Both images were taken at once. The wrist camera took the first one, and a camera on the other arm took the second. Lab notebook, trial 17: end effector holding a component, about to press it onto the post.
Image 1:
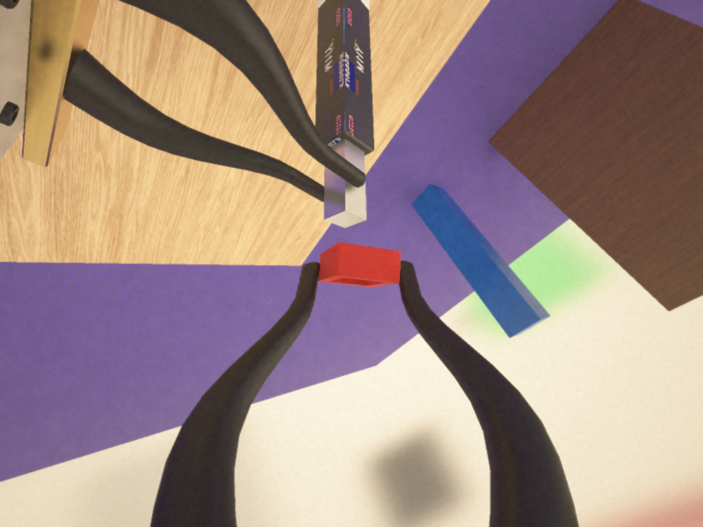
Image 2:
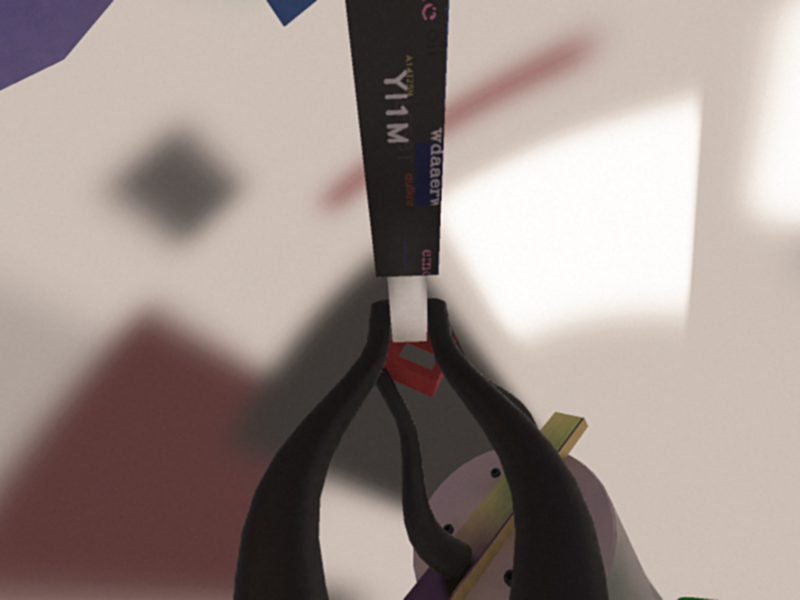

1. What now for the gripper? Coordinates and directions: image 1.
Tilt the component's tail end 5° to the right and 5° nearer to the camera, pivoting on its leading end. Turn it 26° clockwise, as seen from its tail end. Move the component 5 mm to the left. Then slide it straight on.
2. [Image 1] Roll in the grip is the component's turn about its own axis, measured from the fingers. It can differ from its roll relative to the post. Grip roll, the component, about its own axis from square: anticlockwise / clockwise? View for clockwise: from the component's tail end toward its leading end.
clockwise
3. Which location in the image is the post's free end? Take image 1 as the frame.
(345, 219)
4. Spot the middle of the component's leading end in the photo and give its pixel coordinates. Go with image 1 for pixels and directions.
(358, 252)
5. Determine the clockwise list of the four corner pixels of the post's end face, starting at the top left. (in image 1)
(323, 219), (345, 210), (366, 219), (345, 227)
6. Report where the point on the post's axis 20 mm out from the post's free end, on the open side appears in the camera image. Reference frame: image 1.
(345, 274)
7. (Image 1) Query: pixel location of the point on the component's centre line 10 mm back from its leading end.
(356, 281)
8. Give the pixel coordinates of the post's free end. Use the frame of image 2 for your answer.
(409, 329)
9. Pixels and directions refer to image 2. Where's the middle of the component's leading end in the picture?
(419, 346)
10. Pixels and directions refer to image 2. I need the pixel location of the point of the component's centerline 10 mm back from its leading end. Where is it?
(416, 363)
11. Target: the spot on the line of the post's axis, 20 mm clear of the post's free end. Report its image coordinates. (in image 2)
(410, 365)
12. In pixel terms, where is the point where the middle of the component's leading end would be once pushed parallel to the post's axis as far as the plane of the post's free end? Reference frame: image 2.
(419, 322)
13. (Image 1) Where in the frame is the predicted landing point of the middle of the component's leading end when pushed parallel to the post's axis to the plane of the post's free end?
(357, 219)
